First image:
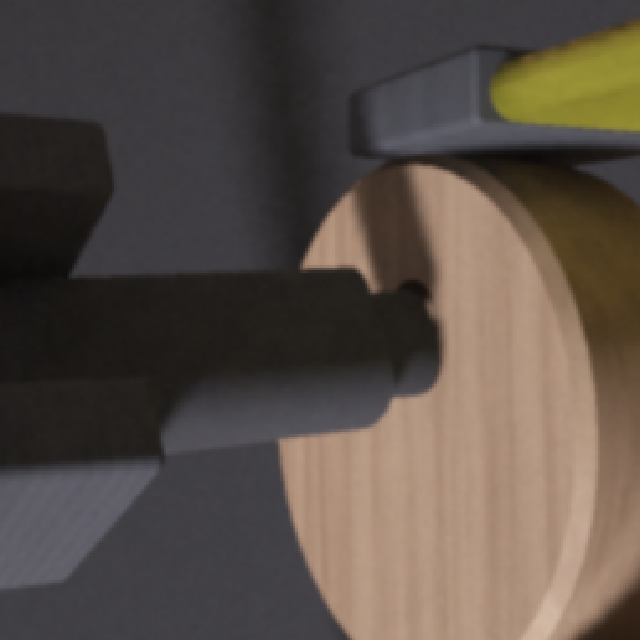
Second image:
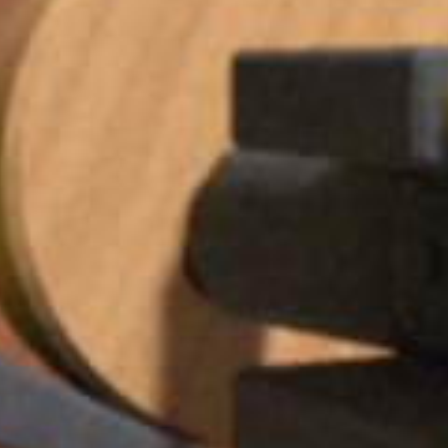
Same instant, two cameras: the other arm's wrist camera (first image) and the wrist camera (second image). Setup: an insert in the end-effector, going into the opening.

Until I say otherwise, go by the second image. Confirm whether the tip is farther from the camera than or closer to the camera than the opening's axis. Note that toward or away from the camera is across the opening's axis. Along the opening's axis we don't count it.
closer
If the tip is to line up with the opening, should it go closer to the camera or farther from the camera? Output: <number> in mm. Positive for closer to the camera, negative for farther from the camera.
-1.1
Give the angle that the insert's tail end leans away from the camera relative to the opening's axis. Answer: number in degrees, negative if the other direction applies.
3
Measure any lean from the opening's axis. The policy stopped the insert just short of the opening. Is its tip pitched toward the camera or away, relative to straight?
Its tip is pitched toward the camera.
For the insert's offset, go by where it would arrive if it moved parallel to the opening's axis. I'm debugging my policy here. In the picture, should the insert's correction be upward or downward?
Downward
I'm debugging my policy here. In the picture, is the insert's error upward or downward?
Upward
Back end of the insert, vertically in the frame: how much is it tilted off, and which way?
2°, up
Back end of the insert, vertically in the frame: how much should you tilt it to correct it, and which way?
2°, down
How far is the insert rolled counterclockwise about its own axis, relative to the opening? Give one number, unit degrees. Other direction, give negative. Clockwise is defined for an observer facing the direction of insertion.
25
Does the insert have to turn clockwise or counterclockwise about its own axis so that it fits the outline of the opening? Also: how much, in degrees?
clockwise, 25 deg
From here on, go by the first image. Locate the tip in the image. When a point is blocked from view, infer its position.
(416, 342)
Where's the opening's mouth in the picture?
(411, 336)
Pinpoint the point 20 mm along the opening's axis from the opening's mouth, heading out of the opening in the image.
(214, 339)
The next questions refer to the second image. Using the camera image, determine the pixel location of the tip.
(224, 229)
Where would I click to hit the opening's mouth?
(232, 240)
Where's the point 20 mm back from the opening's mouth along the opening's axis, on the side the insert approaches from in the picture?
(334, 262)
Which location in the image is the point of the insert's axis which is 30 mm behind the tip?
(413, 249)
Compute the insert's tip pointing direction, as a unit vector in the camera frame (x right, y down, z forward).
[-0.47, 0.01, 0.88]
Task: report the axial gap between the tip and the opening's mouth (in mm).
0.4 mm
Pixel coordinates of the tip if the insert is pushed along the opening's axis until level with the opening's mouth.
(222, 228)
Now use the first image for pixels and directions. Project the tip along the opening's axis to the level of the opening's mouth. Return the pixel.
(419, 342)
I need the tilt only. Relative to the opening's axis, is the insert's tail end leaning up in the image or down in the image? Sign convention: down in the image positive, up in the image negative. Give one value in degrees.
3
